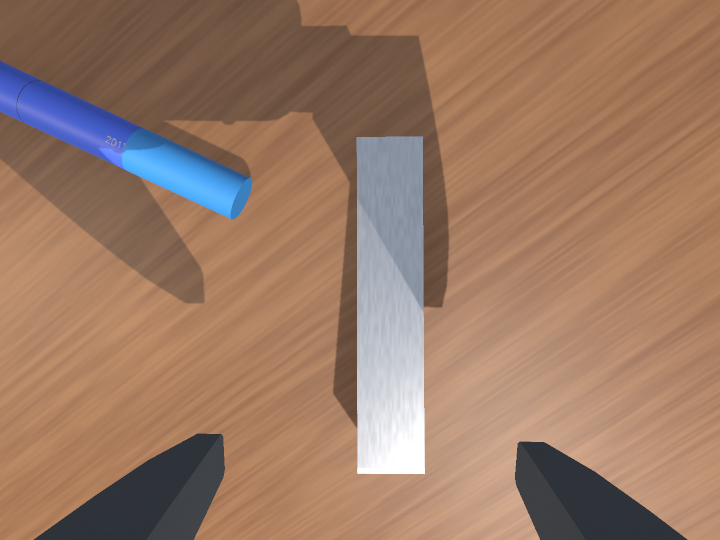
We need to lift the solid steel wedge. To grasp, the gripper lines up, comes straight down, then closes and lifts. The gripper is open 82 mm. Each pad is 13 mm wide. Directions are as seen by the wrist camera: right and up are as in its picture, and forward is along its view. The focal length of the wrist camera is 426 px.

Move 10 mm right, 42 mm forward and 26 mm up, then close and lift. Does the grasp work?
Yes
